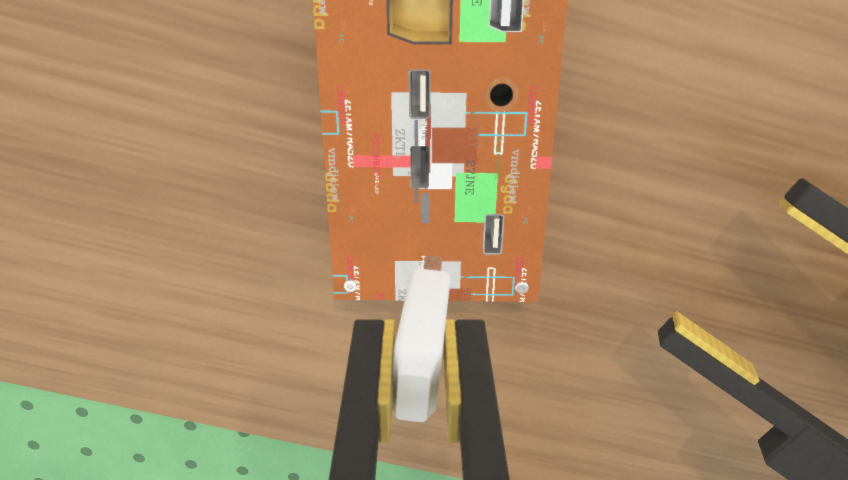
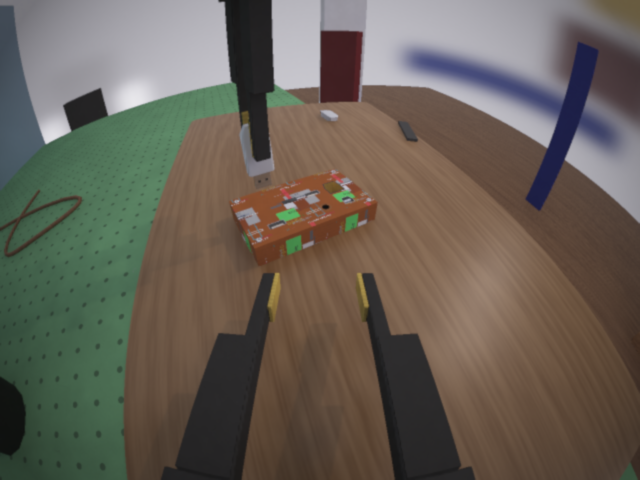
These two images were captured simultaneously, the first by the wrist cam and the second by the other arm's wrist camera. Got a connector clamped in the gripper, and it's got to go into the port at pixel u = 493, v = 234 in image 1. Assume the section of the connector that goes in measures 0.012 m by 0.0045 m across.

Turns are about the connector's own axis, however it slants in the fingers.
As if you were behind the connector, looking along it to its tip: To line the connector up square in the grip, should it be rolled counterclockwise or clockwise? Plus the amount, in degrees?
counterclockwise, 3.8°
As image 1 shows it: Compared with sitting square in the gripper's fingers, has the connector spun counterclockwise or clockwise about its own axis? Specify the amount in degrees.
clockwise, 3.8°
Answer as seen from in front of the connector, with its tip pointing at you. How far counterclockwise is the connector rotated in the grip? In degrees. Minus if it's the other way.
+3.8
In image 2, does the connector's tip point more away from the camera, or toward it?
away
